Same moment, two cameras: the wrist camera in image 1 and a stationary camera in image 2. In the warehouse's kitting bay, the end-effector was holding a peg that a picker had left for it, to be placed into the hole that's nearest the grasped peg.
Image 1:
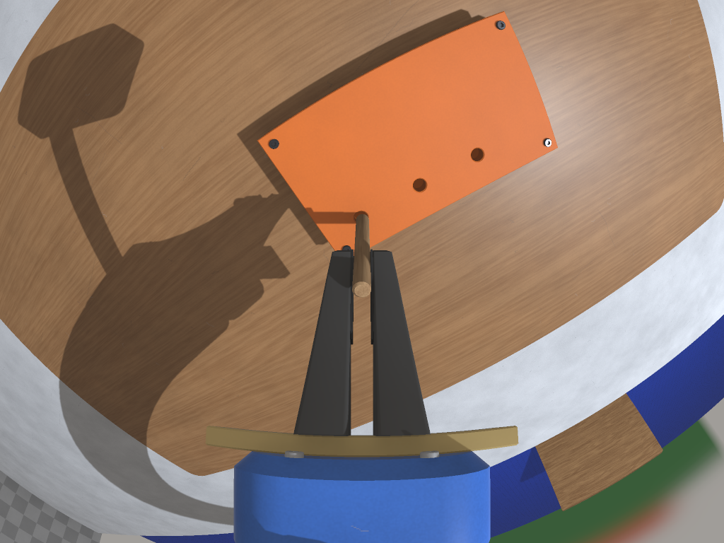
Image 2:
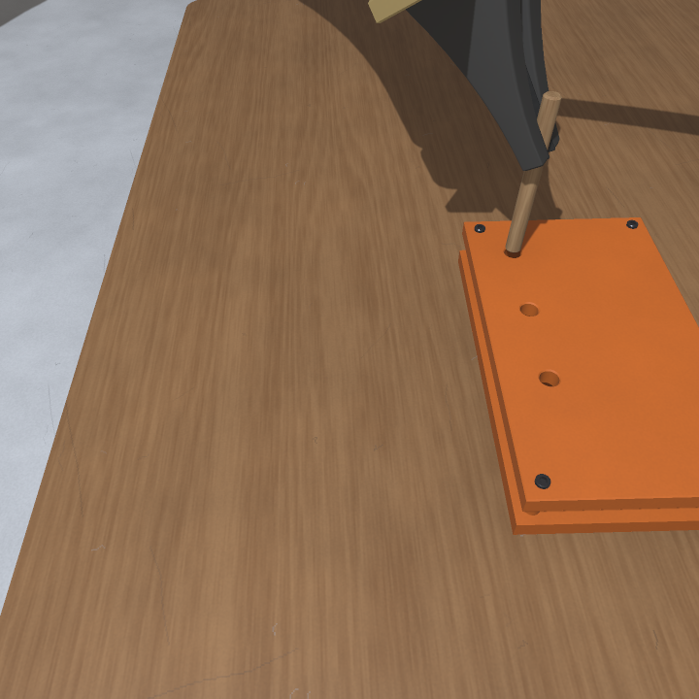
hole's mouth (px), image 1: (361,217)
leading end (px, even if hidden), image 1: (362,219)
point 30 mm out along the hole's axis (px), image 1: (366,246)
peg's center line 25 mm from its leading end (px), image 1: (362,242)
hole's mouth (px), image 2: (512,251)
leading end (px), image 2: (512,249)
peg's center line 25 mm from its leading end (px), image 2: (527,191)
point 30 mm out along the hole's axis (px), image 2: (528,184)
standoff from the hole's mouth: 2 mm
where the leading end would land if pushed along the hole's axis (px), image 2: (511,252)
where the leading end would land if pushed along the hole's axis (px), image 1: (362,218)
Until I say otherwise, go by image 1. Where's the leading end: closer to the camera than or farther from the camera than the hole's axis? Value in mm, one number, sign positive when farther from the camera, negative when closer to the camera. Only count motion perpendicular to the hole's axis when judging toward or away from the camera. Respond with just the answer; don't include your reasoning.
0
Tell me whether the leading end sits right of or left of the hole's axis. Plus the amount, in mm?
0 mm
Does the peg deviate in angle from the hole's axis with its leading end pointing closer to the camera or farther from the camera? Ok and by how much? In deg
1° farther
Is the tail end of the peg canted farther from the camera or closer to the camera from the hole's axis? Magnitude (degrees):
1° closer
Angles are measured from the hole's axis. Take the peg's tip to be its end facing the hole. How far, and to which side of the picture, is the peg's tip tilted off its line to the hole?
4° to the right
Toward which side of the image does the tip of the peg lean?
Right
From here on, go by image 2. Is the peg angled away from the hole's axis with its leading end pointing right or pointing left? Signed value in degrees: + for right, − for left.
-1
